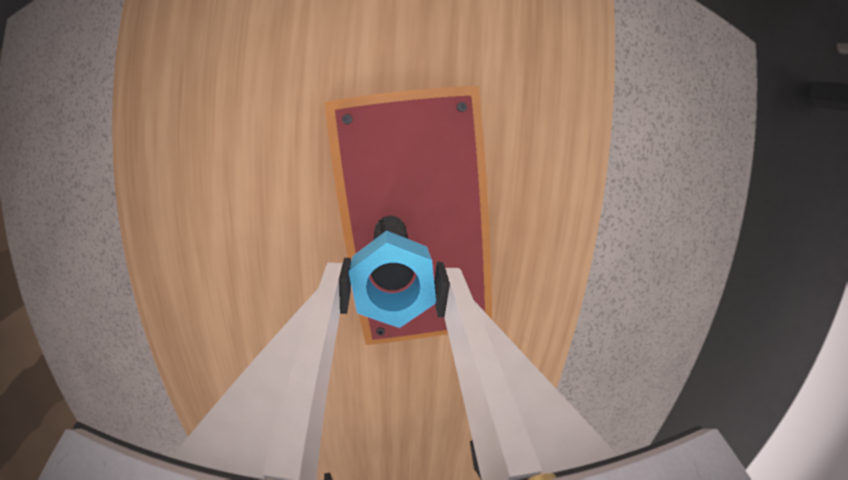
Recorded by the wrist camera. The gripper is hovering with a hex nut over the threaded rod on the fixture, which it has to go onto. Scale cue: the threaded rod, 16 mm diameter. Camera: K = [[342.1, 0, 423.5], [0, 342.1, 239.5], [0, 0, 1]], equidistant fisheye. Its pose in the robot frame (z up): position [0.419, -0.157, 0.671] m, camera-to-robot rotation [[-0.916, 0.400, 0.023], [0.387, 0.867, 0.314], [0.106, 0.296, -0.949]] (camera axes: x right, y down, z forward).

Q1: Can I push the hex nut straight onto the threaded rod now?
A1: Yes. It's lined up and straight, so guide it straight on.

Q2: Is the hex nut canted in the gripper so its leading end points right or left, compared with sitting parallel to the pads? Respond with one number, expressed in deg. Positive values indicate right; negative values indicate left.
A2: 0

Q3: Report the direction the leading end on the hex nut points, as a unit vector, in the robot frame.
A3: [0.00, 0.00, -1.00]

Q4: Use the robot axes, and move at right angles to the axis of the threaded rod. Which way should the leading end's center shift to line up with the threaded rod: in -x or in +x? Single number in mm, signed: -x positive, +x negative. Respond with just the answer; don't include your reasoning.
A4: 0

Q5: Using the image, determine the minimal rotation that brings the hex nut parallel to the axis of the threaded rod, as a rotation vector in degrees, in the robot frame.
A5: [0, 0, 0]

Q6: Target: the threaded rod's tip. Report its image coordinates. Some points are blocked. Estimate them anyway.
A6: (392, 271)

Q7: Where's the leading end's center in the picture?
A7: (392, 271)

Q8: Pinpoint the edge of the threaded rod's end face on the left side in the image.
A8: (371, 272)

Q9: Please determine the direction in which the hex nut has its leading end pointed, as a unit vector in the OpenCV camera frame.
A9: [-0.11, -0.30, 0.95]

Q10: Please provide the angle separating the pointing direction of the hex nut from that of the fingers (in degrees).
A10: 7

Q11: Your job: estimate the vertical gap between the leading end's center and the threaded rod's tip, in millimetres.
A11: 0

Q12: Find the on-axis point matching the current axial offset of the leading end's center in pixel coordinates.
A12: (392, 271)

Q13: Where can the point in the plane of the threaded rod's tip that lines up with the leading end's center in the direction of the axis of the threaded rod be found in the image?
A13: (392, 270)

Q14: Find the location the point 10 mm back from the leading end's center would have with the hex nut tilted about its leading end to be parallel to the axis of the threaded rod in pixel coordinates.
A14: (393, 283)
